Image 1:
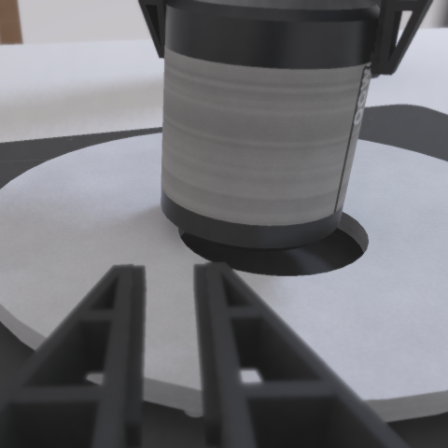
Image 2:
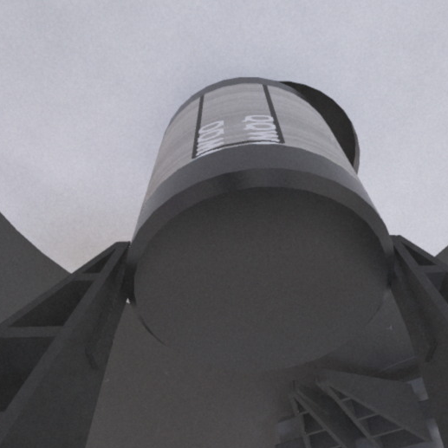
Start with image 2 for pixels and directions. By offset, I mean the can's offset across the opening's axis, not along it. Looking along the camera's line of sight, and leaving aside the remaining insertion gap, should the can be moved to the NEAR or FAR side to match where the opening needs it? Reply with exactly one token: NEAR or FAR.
FAR
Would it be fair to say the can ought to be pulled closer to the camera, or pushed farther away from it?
pushed
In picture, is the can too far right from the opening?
No
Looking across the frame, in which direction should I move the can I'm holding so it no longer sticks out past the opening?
To the right.
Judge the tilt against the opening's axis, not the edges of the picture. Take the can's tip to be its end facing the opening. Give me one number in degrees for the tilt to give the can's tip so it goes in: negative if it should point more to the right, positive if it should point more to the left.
-2°
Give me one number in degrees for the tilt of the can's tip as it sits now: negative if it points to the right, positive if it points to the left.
+2°
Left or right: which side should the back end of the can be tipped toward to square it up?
Left
